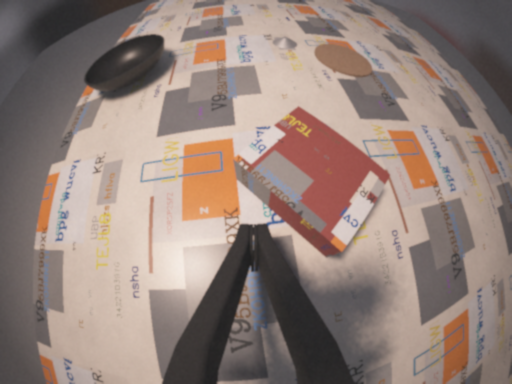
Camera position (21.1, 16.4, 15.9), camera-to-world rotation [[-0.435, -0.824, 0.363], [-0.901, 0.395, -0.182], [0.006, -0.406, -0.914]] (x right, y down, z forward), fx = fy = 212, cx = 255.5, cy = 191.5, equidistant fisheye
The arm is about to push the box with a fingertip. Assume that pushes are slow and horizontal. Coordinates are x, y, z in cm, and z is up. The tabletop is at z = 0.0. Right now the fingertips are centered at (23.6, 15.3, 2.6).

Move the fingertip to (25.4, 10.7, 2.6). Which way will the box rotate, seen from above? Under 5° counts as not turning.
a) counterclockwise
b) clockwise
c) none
c

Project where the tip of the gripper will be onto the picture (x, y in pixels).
(301, 185)

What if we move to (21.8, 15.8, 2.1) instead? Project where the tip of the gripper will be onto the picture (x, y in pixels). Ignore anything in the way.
(258, 266)
